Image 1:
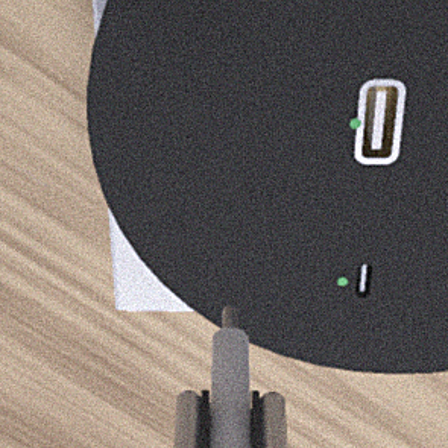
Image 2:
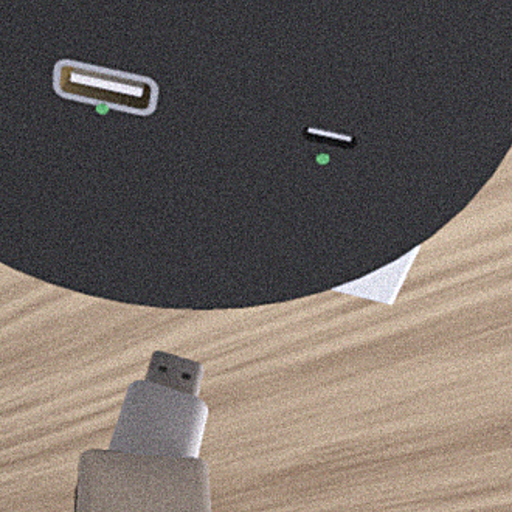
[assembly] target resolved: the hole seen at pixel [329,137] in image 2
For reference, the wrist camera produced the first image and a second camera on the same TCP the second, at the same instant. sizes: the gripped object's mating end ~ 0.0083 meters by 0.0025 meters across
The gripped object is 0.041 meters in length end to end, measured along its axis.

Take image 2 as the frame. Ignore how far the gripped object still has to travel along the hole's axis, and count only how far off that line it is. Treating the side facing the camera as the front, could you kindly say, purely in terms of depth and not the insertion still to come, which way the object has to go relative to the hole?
Toward the front
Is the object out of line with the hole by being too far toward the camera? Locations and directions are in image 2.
No
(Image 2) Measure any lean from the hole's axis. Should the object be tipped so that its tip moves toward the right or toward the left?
Its tip should move toward the left.
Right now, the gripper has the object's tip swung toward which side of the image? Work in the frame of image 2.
Right
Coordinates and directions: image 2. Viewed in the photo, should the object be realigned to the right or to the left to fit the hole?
Right
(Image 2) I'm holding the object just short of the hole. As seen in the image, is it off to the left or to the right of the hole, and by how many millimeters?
To the left, 18 mm
